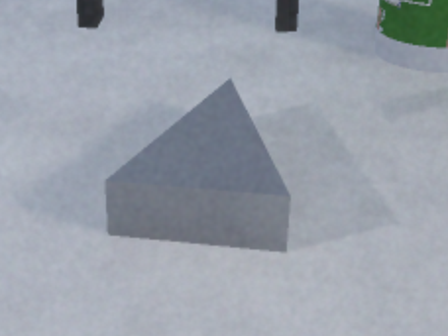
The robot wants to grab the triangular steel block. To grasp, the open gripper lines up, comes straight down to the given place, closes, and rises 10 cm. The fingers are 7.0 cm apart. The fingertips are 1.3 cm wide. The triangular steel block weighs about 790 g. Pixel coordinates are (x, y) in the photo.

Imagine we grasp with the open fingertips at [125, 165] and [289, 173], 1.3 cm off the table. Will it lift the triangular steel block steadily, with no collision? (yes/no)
yes
